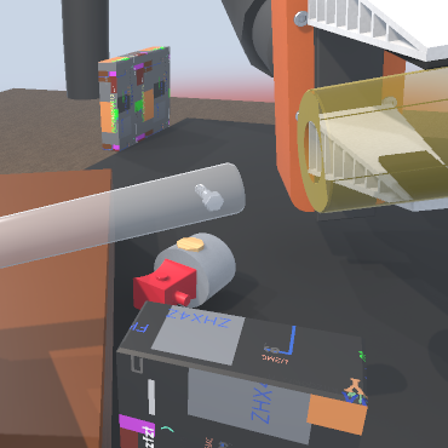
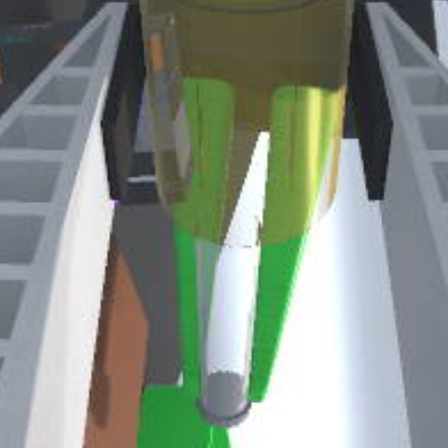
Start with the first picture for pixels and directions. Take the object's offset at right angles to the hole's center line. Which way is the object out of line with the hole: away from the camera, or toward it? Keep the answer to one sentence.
It is out of line toward the camera.
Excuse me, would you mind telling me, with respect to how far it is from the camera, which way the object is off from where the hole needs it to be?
Too near the camera
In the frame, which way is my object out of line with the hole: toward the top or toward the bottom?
bottom
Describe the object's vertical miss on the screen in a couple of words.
Too far down
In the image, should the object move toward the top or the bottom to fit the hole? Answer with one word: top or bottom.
top
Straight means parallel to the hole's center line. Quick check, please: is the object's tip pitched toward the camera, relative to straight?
No
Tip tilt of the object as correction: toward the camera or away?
As correction, the tip should be tilted 9° toward the camera.
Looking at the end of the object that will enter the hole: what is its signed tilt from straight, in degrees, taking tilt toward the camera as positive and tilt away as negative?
-9°
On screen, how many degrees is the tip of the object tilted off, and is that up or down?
5°, up
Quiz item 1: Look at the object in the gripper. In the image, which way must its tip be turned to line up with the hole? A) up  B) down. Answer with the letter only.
B
